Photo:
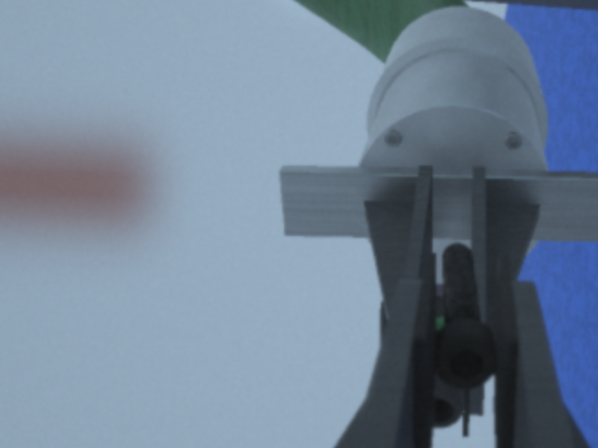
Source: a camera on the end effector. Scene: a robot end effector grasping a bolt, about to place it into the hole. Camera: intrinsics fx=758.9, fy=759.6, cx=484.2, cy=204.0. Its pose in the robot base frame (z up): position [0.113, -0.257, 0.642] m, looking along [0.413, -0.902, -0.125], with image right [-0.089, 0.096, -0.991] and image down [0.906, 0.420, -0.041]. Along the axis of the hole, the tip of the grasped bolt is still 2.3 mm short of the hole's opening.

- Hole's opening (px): (438, 410)
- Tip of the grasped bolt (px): (457, 256)
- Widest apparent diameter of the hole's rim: 30 px
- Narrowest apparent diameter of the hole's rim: 24 px
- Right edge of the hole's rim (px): (453, 411)
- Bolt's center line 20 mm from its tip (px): (462, 318)
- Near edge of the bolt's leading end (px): (457, 242)
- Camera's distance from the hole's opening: 14.1 cm
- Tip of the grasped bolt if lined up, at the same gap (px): (438, 419)
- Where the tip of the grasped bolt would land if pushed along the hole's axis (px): (457, 249)

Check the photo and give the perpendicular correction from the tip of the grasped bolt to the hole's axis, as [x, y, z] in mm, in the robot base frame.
[32.9, -0.1, 0.9]

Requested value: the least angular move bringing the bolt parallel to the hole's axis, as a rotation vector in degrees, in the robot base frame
[3, 0, -4]

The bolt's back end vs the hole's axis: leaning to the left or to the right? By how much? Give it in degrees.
3 deg right

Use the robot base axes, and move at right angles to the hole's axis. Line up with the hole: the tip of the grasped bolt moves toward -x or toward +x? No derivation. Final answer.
+x

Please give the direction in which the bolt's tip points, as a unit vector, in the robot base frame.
[0.07, -1.00, -0.03]

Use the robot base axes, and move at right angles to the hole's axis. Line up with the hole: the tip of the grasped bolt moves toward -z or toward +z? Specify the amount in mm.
1 mm +z

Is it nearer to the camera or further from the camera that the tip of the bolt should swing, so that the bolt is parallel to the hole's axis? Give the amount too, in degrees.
4 deg nearer

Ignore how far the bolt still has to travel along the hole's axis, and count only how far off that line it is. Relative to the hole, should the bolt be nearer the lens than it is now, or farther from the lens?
Farther

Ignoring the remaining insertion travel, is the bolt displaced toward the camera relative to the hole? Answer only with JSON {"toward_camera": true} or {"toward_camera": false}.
{"toward_camera": true}

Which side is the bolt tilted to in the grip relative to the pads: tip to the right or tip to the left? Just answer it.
Left
